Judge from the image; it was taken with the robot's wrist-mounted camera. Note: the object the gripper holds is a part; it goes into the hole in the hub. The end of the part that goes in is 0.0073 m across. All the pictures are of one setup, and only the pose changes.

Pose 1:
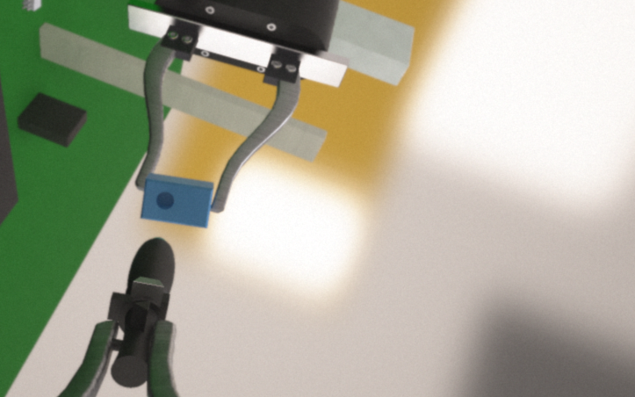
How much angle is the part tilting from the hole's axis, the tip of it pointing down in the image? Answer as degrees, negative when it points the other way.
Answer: -10.1
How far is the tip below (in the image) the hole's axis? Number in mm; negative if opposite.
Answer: 10.6
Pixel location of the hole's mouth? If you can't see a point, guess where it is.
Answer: [165, 200]

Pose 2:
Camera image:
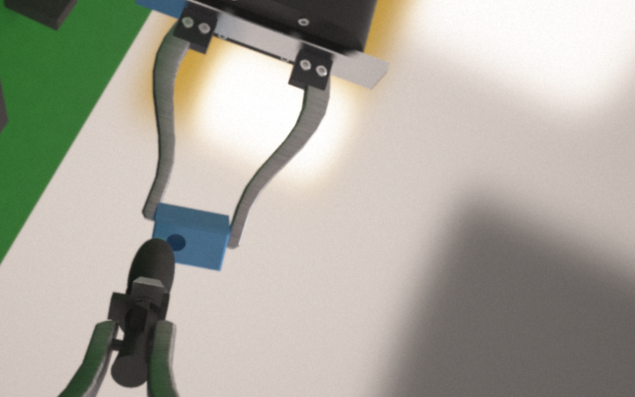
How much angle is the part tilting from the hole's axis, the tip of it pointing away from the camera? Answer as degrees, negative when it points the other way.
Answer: 2.4
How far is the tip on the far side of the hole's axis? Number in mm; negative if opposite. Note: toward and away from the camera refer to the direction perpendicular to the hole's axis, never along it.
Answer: -1.3
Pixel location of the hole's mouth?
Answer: [175, 242]

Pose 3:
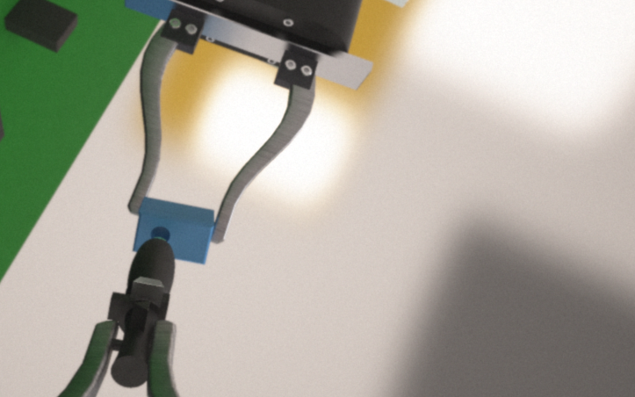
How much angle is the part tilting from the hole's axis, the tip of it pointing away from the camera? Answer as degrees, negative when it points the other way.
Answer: 0.0
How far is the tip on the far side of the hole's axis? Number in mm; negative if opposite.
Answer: 0.0
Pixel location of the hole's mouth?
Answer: [160, 235]

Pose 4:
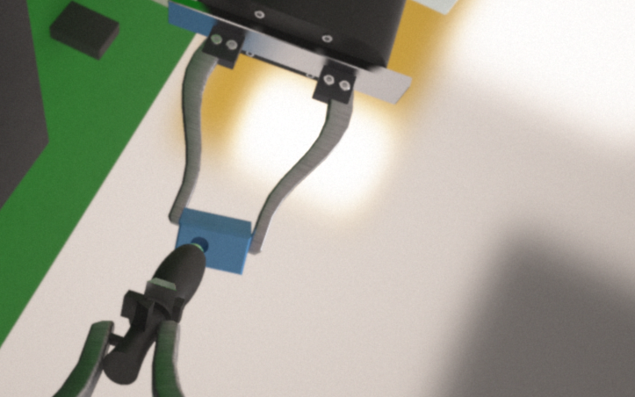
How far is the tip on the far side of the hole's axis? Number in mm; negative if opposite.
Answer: -4.7
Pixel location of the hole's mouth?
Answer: [199, 245]

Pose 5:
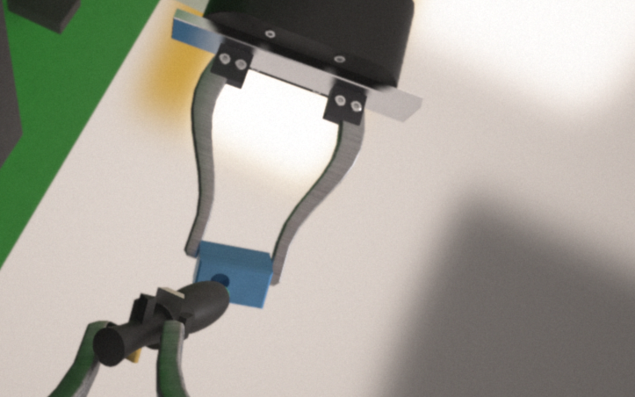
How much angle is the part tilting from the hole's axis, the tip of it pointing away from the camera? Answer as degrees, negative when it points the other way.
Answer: 23.2
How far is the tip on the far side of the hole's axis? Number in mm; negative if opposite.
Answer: -2.7
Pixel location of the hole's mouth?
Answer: [220, 281]

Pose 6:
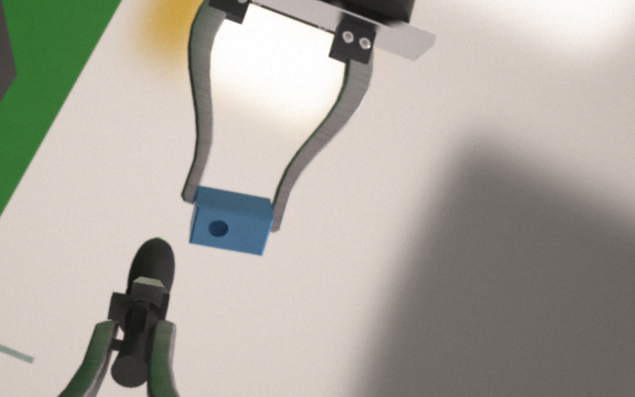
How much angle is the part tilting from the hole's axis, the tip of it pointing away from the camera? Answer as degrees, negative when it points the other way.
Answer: 8.5
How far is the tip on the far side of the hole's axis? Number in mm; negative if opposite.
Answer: 6.5
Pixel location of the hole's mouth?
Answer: [218, 228]

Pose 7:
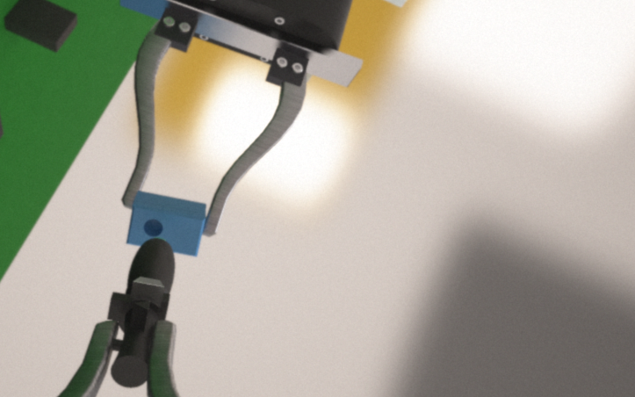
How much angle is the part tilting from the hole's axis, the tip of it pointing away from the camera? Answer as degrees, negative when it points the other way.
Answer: 0.0
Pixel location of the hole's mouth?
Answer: [153, 228]

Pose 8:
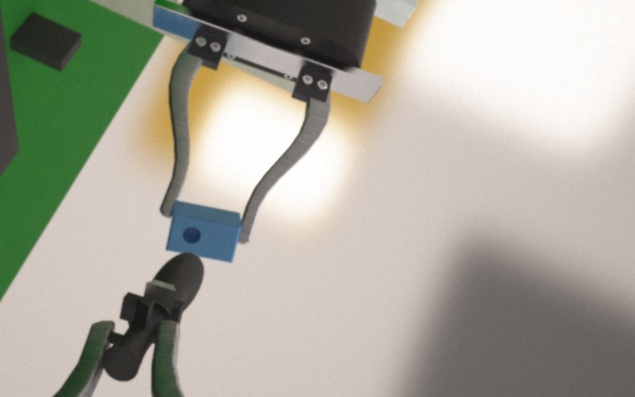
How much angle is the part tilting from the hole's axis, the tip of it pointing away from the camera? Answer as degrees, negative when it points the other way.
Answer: 3.5
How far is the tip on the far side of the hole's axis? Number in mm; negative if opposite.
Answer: -0.9
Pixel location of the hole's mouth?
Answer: [191, 235]
